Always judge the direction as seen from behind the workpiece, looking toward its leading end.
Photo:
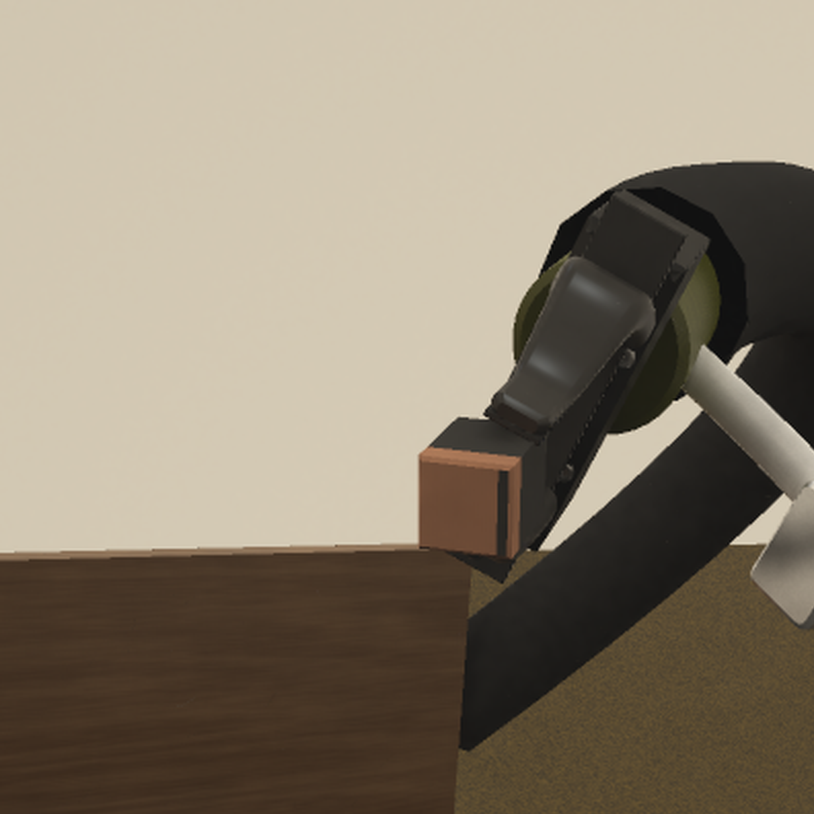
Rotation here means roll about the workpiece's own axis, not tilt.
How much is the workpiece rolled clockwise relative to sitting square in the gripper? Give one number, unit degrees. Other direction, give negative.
24.2
